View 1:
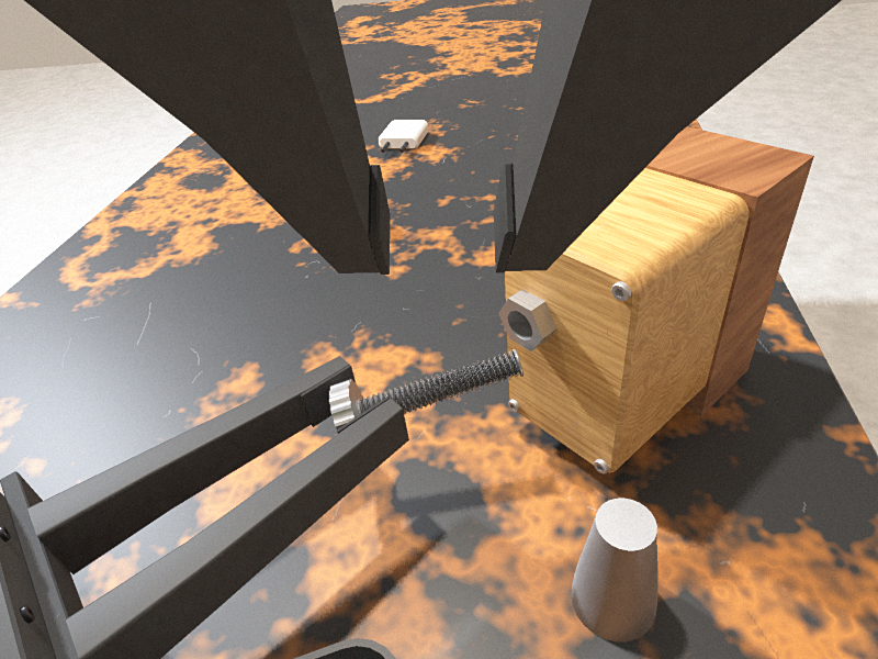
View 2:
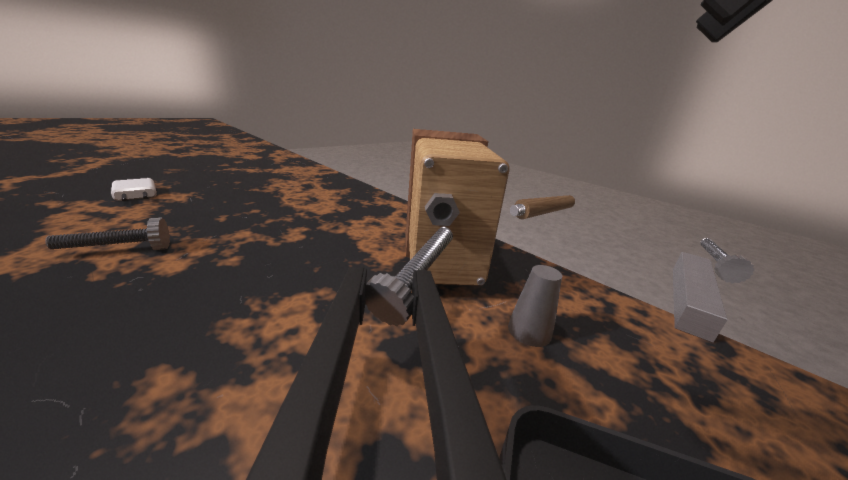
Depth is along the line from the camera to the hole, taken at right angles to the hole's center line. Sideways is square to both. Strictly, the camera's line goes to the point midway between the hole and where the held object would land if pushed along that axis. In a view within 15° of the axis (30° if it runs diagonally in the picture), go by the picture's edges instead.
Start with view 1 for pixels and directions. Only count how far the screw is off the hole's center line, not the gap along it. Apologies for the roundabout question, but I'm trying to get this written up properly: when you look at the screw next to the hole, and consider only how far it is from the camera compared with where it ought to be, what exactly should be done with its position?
Move it closer to the camera

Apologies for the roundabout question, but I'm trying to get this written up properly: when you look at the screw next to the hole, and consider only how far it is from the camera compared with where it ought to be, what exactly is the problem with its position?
It's too far from the camera

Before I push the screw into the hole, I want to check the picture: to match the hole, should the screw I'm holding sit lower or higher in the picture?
higher

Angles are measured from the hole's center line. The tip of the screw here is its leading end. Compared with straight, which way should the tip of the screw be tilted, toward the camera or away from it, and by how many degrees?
Away from the camera, 29°

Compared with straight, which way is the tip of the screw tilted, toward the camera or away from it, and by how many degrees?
Toward the camera, 29°

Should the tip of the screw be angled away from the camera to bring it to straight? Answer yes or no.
yes

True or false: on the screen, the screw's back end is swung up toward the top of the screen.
True

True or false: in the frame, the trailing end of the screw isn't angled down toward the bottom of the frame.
True
